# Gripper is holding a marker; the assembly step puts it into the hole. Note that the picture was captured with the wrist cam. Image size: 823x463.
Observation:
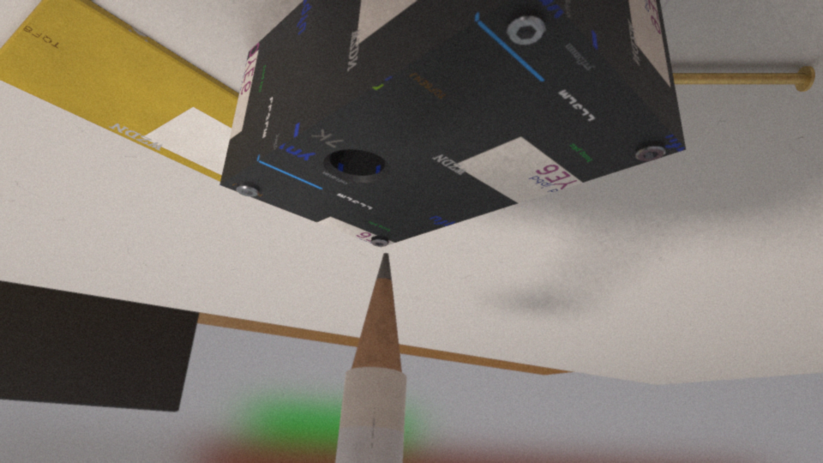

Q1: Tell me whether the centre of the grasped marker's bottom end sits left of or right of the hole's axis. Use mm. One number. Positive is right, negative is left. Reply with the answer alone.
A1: 8.5
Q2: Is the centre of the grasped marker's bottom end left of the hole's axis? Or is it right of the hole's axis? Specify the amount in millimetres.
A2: Right, 8.5 mm
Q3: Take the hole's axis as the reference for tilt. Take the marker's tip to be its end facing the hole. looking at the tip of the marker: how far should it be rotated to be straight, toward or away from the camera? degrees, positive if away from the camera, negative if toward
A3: -8°
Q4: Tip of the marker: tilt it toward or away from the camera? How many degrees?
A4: Toward, 8°
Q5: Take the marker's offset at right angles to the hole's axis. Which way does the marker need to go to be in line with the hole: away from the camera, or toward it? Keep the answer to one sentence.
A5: It needs to go away from the camera.
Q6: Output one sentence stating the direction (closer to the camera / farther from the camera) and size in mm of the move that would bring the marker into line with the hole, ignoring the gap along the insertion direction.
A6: Move it 2.0 mm farther from the camera.
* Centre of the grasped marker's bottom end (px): (386, 253)
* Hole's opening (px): (356, 167)
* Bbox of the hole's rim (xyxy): [328, 152, 384, 180]
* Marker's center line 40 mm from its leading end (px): (370, 446)
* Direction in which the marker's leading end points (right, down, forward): [0.05, -0.86, 0.50]
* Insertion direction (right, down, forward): [0.05, -0.92, 0.38]
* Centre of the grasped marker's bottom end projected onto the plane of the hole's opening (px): (392, 166)
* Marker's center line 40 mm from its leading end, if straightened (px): (371, 448)
